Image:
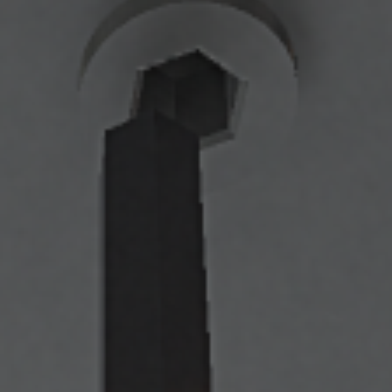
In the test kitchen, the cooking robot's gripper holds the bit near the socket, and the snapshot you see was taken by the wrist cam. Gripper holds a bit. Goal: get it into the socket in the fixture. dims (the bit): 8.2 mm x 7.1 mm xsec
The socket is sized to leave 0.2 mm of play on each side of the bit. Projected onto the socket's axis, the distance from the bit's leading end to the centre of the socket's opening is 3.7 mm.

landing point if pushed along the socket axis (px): (147, 123)
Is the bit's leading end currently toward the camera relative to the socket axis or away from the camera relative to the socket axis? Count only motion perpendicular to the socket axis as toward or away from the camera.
away
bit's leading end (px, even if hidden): (148, 152)
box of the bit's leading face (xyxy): [107, 114, 190, 188]
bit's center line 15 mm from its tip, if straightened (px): (151, 277)
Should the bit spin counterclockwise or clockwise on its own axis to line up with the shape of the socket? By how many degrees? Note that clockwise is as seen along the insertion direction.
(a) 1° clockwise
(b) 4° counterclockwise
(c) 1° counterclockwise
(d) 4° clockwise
d
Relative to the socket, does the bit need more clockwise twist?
Yes.
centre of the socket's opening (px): (187, 104)
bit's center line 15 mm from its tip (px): (152, 280)
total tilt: 1°
